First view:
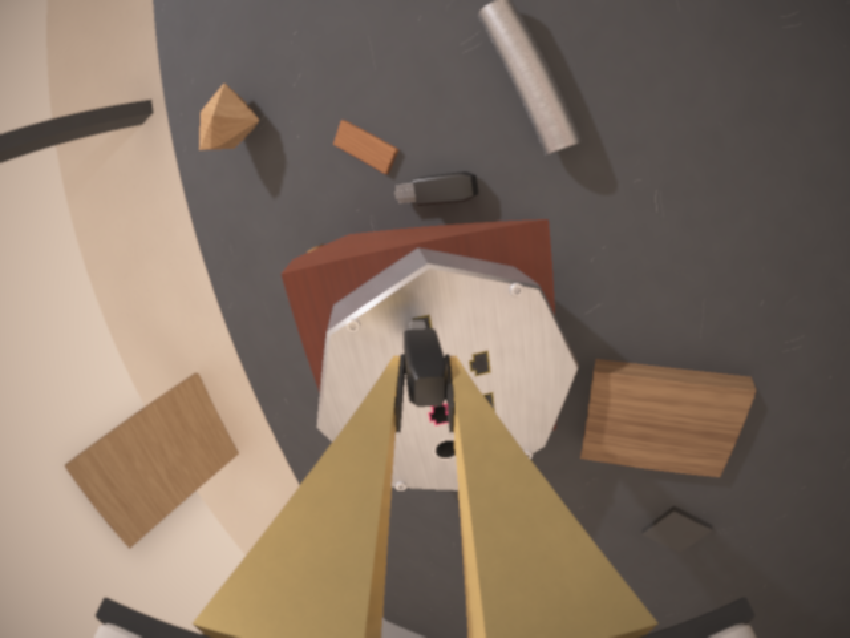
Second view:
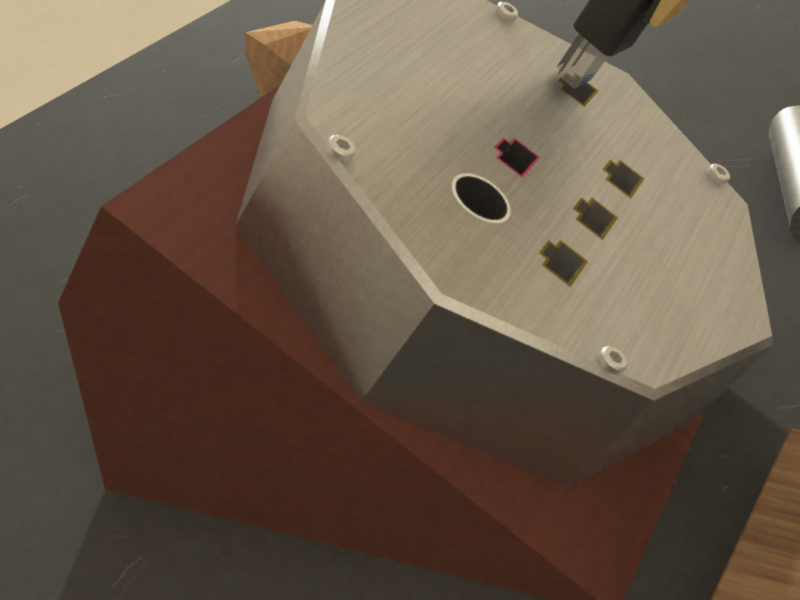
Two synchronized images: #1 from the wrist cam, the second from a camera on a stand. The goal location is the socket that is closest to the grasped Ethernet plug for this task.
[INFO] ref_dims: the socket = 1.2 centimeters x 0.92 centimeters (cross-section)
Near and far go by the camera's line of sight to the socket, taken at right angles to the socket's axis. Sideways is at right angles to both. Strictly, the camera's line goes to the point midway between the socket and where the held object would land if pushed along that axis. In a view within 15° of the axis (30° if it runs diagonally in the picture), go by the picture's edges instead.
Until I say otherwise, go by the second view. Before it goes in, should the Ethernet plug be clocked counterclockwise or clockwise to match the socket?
counterclockwise
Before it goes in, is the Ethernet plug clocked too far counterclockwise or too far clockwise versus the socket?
clockwise
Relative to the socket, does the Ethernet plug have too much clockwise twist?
Yes.
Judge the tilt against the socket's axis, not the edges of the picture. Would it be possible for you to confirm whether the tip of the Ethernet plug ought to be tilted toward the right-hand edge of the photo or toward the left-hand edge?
It ought to be tilted toward the left-hand edge.
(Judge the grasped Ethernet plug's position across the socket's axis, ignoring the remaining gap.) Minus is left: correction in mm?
3 mm
